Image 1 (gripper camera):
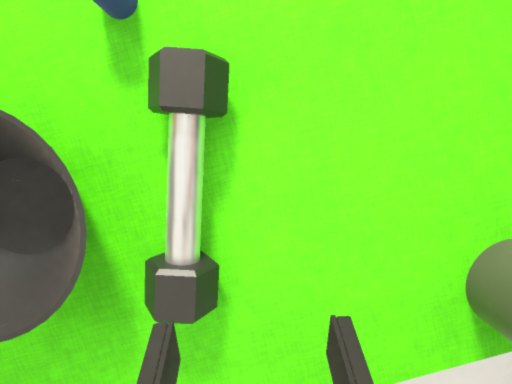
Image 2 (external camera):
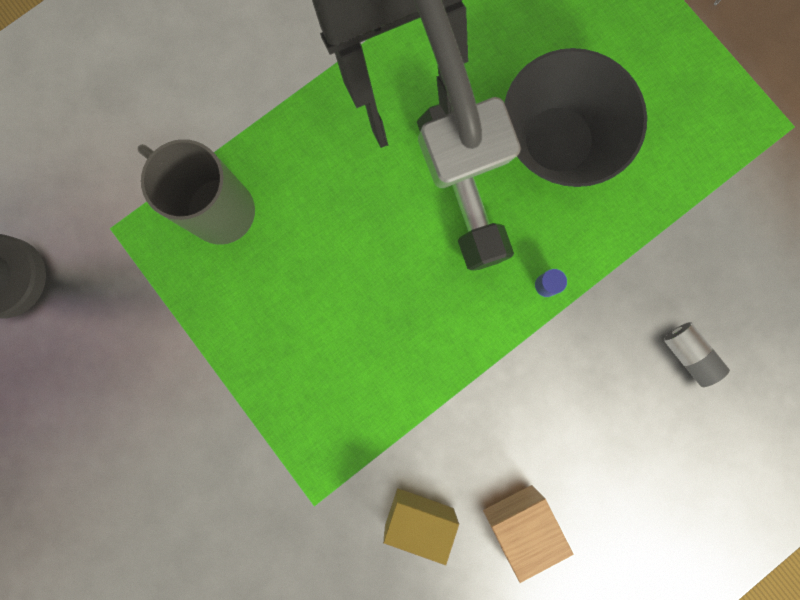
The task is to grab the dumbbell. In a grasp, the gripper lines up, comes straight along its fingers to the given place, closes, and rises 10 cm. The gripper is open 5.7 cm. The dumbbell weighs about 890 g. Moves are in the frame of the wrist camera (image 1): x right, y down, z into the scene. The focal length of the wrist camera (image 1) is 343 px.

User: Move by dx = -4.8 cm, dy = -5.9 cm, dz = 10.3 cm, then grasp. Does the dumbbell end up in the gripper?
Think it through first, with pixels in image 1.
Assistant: Open fingertips: (141, 187) and (225, 185)
Their height above the table: 2.5 cm
Way in: clear.
The fingers overlap it by 1.5 cm from their tips.
Width at the pads: 2.4 cm
Once gripped, the pads press on it about 10° from head-on.
Weight: about 890 g
Center of mass: (184, 189)
The pads can hold that.
Answer: Yes

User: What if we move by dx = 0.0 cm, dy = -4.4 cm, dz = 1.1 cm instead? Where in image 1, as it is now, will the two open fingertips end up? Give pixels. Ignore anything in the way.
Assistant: (183, 220) and (322, 216)
